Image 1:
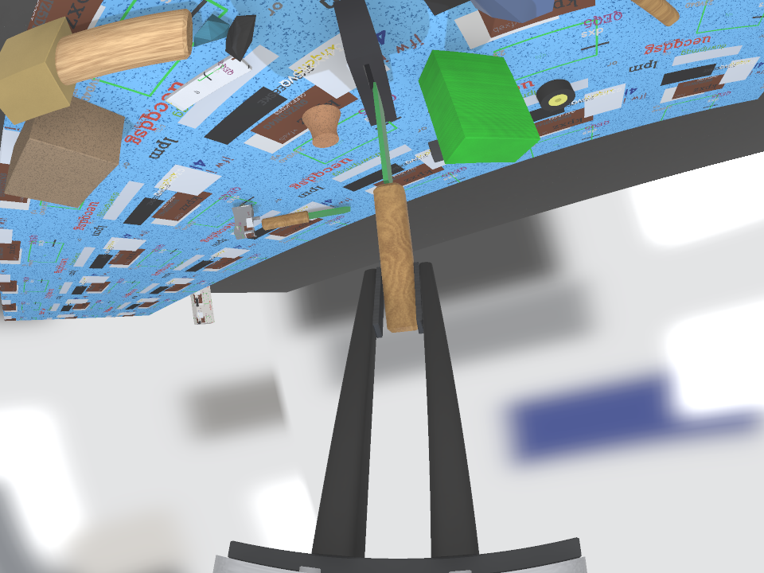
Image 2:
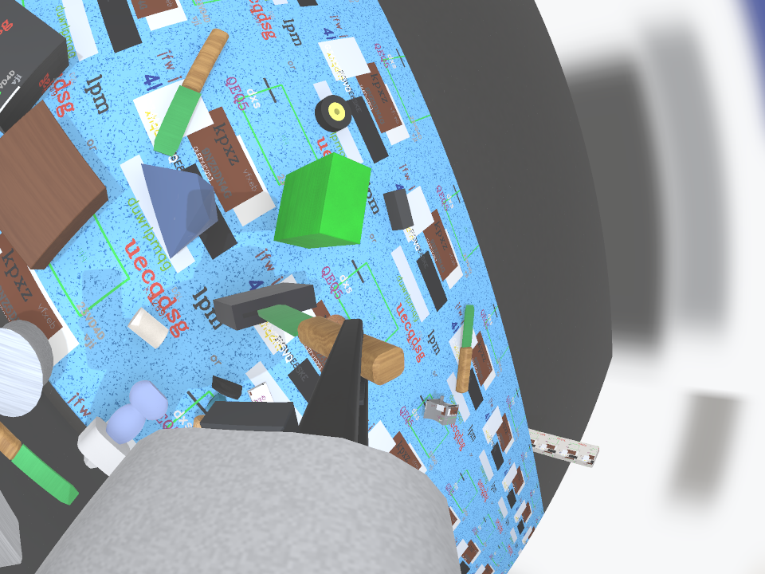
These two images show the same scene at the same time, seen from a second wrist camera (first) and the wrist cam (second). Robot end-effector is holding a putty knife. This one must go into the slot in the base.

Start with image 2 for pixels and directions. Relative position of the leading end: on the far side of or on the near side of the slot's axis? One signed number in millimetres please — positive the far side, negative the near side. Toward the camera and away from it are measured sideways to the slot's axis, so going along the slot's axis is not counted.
5.2
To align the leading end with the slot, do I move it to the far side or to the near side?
near side
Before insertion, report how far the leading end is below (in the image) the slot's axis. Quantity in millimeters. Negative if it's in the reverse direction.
-5.0
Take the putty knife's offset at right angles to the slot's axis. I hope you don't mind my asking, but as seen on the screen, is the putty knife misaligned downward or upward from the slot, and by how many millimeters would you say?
Upward, 5.0 mm
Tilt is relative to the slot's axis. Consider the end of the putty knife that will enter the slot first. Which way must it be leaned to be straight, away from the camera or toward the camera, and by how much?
Away from the camera, 2°
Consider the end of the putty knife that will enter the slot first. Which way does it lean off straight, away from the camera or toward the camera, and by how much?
Toward the camera, 2°
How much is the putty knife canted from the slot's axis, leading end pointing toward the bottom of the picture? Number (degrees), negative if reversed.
-6
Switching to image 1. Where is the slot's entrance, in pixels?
[369, 77]
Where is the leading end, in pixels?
[377, 91]
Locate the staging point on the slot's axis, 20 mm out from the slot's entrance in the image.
[376, 104]
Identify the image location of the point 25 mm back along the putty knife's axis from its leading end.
[381, 126]
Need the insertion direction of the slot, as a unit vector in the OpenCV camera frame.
[-0.20, -0.97, 0.12]
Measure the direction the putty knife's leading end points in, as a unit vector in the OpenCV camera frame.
[-0.10, -0.99, 0.13]
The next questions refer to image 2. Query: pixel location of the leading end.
[268, 308]
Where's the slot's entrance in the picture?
[257, 312]
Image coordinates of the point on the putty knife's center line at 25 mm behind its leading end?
[282, 315]
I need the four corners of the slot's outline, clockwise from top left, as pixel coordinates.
[242, 314], [270, 306], [271, 310], [243, 318]
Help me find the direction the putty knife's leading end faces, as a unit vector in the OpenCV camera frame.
[-0.66, -0.15, 0.74]
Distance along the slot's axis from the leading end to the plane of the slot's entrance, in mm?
5.8 mm
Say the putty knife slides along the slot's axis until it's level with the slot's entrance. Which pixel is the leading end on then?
[265, 307]
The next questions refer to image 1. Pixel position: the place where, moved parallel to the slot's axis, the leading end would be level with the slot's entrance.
[375, 83]
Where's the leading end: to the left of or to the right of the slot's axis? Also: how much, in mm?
2.0 mm right
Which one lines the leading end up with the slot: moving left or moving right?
left
